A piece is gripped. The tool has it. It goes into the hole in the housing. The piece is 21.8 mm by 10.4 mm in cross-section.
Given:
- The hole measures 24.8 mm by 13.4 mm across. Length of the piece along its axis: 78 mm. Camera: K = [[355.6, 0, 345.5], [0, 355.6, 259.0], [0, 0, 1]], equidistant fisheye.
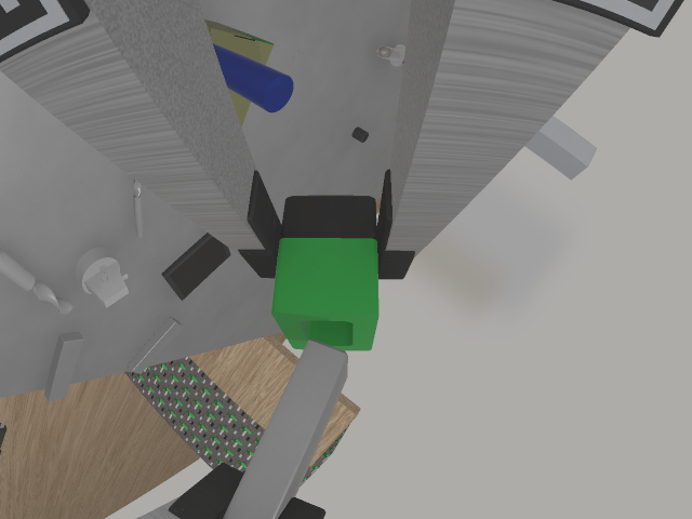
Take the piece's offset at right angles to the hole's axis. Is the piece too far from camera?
No
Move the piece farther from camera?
Yes
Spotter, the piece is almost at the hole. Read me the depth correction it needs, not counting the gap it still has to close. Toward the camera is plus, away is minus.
-2 mm
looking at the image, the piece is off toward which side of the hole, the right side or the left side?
the right side
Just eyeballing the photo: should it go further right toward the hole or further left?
It should go further left.
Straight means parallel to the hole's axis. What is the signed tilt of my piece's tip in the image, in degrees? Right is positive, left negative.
21°
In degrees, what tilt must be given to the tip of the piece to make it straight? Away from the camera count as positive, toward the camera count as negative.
-5°
